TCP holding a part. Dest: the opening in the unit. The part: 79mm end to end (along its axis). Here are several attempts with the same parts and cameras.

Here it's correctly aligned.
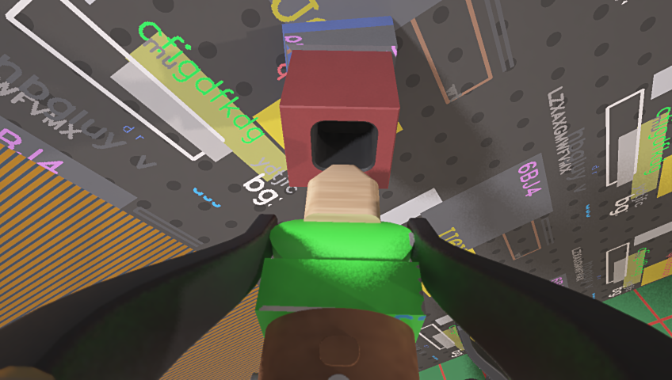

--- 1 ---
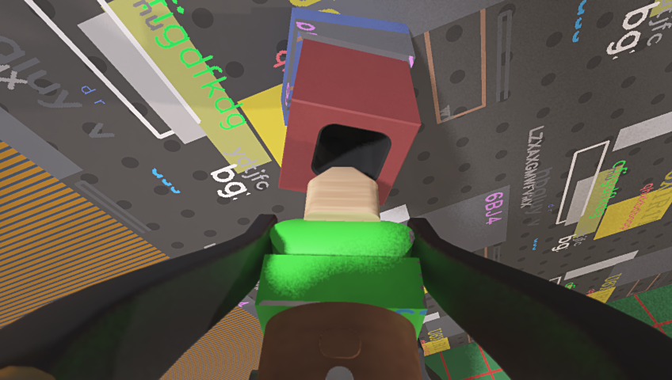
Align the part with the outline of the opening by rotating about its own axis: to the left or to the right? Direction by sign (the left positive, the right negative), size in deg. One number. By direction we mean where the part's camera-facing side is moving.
-12
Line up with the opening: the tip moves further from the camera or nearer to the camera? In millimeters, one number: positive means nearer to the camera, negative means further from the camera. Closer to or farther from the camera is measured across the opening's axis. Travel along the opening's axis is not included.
7
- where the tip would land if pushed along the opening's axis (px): [342, 171]

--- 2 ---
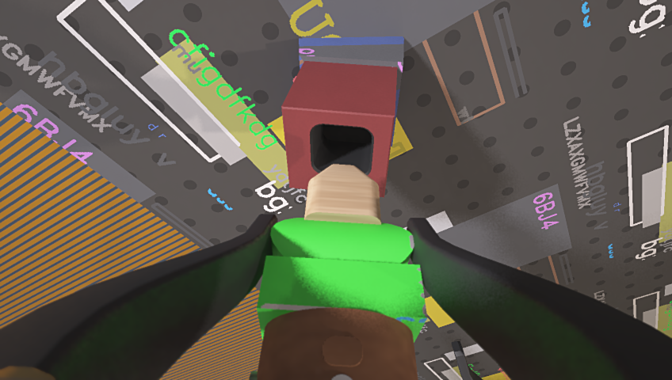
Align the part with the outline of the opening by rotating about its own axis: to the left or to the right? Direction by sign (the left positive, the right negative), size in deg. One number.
4
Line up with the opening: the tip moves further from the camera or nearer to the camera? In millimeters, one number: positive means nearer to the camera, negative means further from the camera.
-4
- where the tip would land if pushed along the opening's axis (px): [348, 145]

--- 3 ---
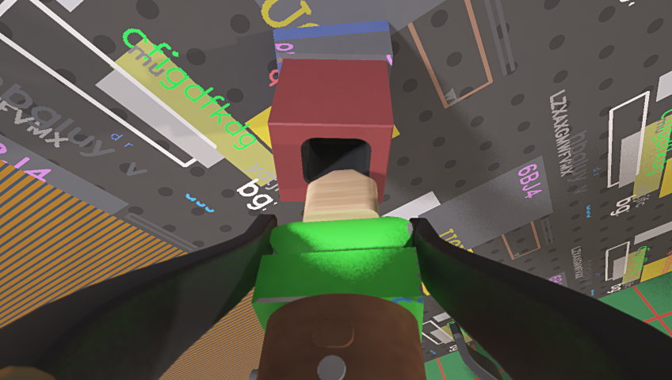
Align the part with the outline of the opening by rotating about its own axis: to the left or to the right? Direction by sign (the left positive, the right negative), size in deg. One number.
-7
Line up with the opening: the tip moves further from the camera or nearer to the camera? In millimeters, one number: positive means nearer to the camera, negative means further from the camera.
2
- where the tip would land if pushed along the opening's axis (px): [344, 167]

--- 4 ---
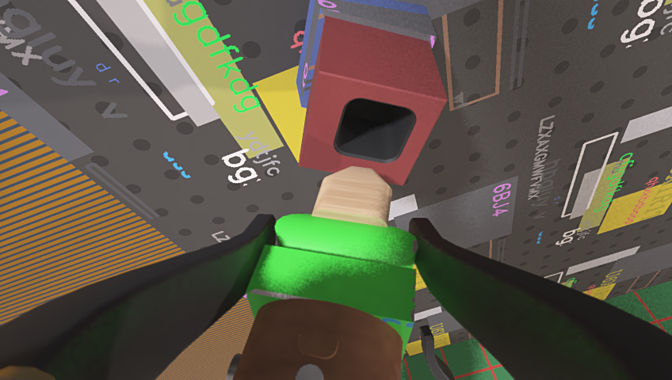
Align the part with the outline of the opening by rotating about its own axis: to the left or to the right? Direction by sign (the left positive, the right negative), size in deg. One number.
-13
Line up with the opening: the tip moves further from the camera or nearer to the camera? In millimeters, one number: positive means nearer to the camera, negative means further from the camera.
12
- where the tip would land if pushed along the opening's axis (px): [360, 161]

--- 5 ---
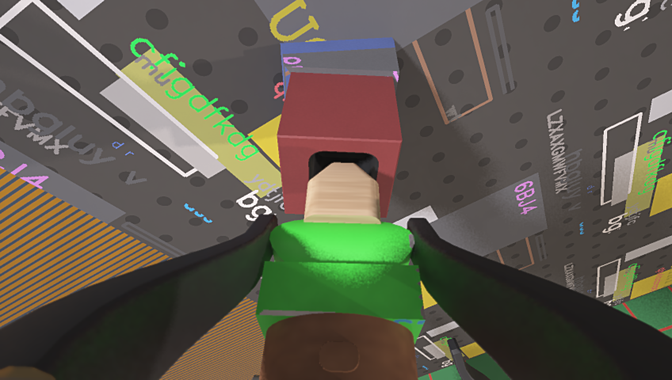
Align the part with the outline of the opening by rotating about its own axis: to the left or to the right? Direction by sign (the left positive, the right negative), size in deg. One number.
-2
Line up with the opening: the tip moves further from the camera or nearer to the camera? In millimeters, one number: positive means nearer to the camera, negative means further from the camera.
-5
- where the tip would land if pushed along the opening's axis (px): [343, 166]

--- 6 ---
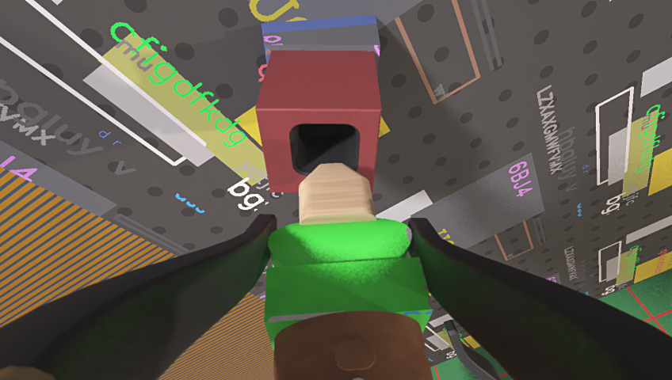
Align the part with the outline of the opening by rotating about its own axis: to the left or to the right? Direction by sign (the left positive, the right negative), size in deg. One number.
0
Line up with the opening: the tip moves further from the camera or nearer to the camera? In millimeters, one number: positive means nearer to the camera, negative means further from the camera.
2
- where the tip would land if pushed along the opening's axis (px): [331, 155]

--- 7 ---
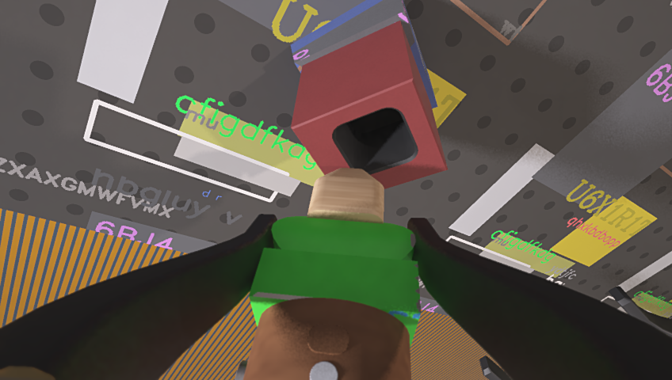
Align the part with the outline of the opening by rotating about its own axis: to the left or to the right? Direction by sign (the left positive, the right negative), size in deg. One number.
27
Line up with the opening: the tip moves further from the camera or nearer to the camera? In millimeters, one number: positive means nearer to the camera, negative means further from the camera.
11
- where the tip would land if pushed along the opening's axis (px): [351, 170]
